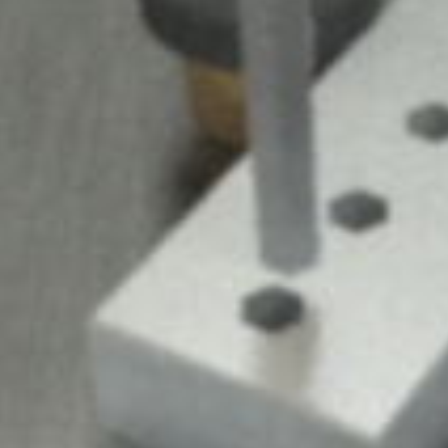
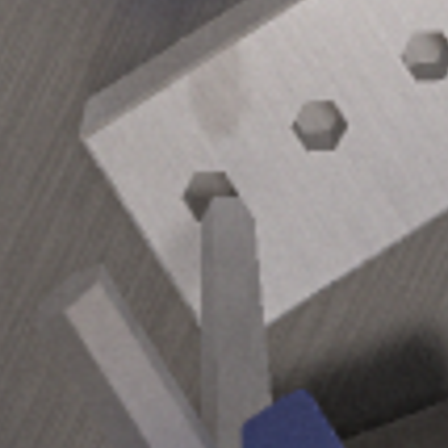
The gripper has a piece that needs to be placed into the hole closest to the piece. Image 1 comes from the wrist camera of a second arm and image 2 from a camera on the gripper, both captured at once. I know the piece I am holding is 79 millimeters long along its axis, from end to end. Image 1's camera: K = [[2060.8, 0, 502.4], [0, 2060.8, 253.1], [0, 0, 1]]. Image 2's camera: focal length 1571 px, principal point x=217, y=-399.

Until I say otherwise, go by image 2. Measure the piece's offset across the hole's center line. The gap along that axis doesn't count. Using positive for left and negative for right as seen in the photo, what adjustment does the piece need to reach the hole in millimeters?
+2.2 mm

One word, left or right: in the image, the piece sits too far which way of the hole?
right
